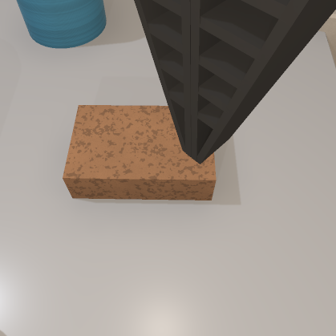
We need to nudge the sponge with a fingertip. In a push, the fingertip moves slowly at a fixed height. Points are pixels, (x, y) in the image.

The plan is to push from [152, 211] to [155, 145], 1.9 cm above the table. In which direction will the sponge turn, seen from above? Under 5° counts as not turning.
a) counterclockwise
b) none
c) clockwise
a
